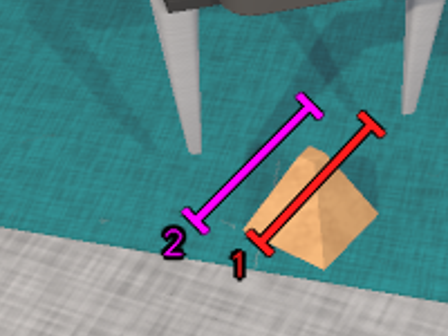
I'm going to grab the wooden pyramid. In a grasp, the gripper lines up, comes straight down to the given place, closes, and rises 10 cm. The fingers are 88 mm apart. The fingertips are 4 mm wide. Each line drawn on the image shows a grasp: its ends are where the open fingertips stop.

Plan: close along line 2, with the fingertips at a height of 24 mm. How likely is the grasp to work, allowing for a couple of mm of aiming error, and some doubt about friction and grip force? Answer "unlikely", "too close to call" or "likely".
unlikely
